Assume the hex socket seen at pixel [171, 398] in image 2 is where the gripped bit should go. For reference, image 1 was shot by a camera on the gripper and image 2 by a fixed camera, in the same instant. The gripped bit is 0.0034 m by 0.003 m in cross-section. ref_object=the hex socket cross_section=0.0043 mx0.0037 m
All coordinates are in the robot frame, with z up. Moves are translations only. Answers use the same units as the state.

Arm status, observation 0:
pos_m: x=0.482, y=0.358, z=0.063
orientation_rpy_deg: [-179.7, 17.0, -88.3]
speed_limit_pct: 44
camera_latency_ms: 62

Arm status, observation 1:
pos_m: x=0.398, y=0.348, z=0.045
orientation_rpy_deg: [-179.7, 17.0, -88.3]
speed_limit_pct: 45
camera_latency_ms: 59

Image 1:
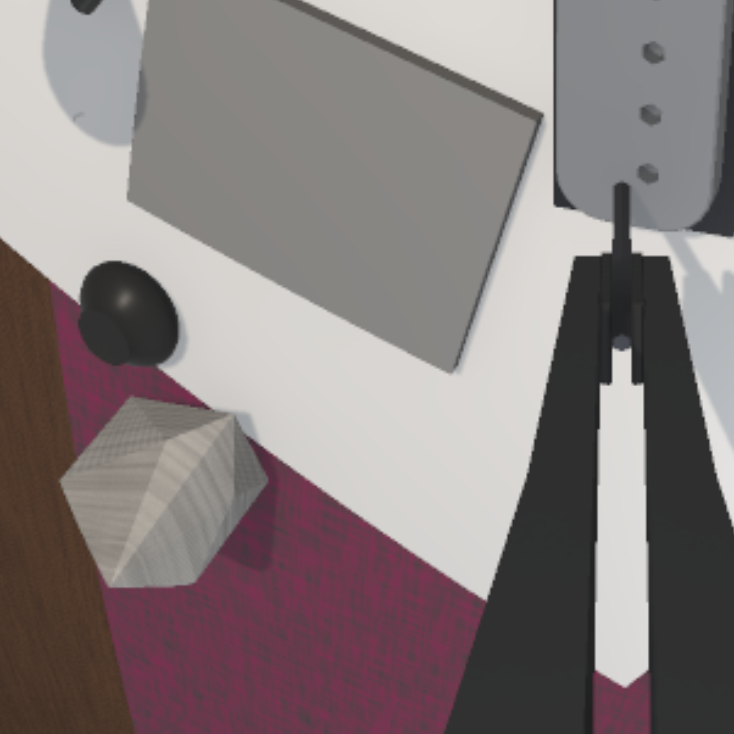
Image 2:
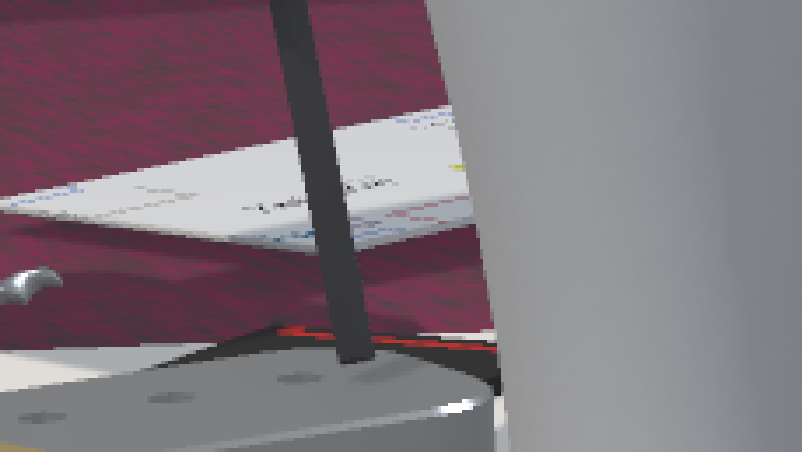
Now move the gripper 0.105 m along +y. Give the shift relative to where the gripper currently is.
x=0.000, y=0.105, z=0.000
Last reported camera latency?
59 ms
